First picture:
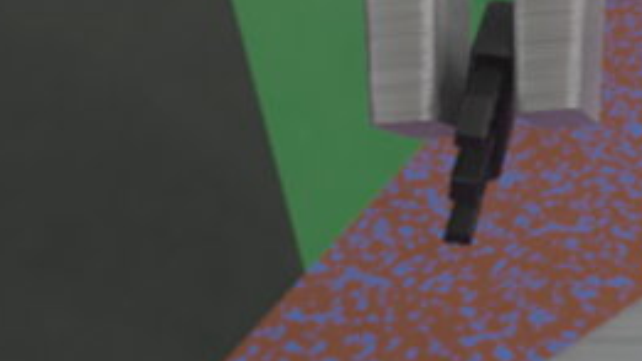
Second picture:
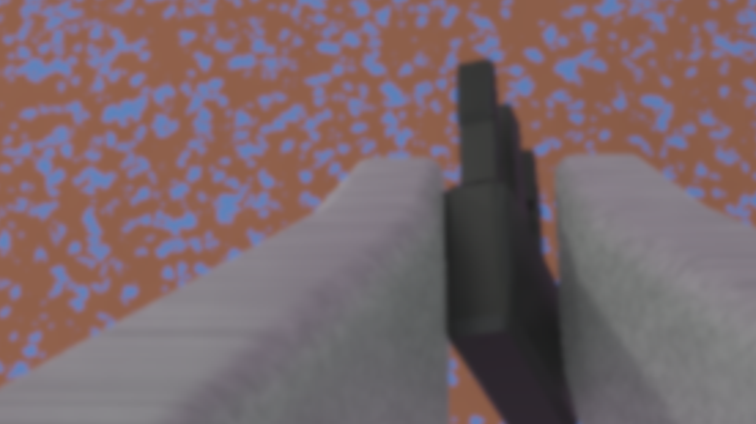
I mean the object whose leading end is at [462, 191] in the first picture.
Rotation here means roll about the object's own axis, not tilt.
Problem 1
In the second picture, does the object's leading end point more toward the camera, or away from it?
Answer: away

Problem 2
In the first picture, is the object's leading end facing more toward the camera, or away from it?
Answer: toward

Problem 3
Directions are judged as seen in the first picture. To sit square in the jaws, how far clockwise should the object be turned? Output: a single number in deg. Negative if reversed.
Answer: -16
